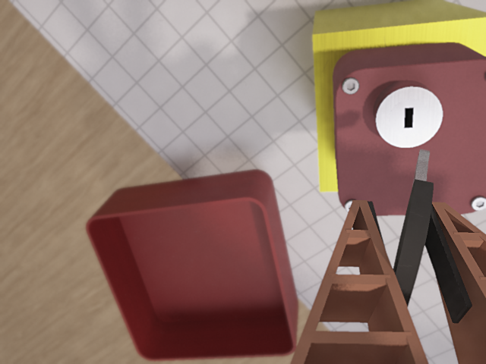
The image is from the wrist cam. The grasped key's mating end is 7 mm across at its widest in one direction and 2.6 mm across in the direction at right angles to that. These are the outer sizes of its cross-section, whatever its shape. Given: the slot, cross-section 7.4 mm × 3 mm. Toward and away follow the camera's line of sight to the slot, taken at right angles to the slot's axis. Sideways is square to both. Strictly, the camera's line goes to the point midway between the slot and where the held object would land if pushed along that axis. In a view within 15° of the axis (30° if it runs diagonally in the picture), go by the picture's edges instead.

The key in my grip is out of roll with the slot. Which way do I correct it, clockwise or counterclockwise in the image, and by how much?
Counterclockwise, by 8.3°.
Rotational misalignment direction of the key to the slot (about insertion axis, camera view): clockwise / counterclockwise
clockwise
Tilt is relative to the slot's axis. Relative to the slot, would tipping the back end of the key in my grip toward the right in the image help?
Yes
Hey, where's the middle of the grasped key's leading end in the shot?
x=424, y=153
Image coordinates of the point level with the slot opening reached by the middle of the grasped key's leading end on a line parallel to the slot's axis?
x=406, y=121
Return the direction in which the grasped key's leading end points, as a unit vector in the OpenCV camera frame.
[0.39, -0.52, 0.76]
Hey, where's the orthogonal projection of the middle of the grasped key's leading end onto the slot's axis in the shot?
x=427, y=149
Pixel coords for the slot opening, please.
x=408, y=118
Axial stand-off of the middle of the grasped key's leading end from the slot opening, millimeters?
29.2 mm
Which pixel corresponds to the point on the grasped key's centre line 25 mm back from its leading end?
x=416, y=201
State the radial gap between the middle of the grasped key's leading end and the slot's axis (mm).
1.3
